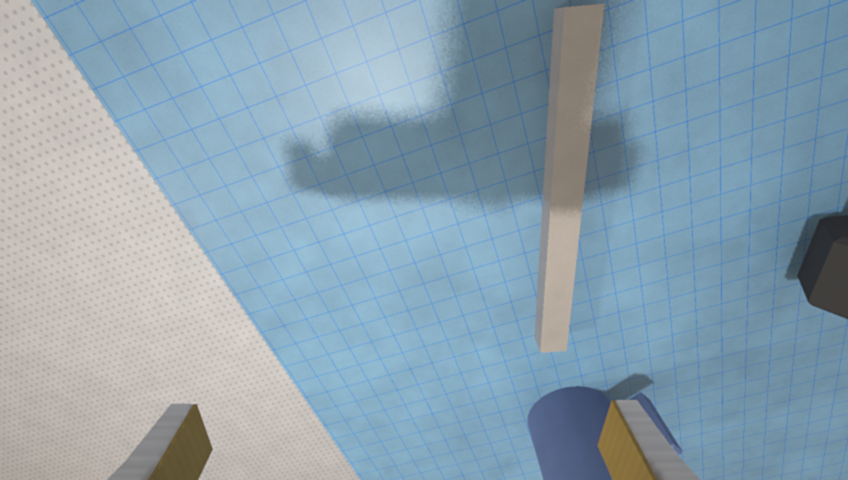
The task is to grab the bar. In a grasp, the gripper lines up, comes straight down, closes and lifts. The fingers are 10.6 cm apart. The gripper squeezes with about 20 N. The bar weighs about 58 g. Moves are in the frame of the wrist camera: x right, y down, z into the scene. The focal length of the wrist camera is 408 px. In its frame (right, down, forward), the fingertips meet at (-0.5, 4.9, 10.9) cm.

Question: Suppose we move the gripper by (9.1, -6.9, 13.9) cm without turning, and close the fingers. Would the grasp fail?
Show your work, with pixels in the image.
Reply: Open fingertips: (478, 207) and (652, 207)
Their height above the table: 0.7 cm
Way in: clear.
The fingers overlap it by 0.9 cm from their tips.
Width at the pads: 1.9 cm
Once gripped, the pads press on it head-on.
Weight: about 58 g
Center of mass: (561, 208), 0.0 cm horizontally from the middle of where it's gripped
The pads can hold that.
Answer: No

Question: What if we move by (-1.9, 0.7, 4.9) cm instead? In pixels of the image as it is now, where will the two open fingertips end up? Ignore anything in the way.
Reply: (223, 386) and (498, 384)

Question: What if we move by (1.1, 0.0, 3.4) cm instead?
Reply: (289, 381) and (591, 379)

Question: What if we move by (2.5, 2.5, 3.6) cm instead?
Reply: (331, 452) and (629, 449)

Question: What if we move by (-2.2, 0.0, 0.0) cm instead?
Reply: (122, 427) and (522, 423)

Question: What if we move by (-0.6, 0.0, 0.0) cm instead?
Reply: (181, 427) and (580, 423)

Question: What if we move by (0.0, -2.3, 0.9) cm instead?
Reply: (222, 332) and (589, 330)
